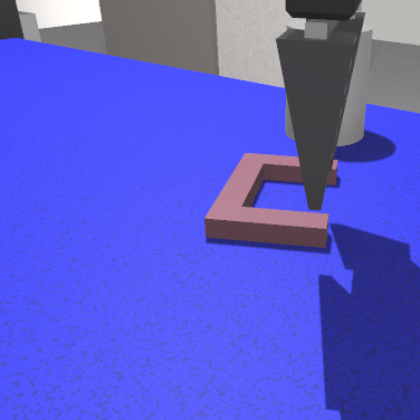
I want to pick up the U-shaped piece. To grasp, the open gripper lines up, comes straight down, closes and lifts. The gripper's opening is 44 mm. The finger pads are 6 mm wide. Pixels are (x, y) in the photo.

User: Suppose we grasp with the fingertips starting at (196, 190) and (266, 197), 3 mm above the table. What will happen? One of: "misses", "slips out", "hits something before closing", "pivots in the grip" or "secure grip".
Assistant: secure grip
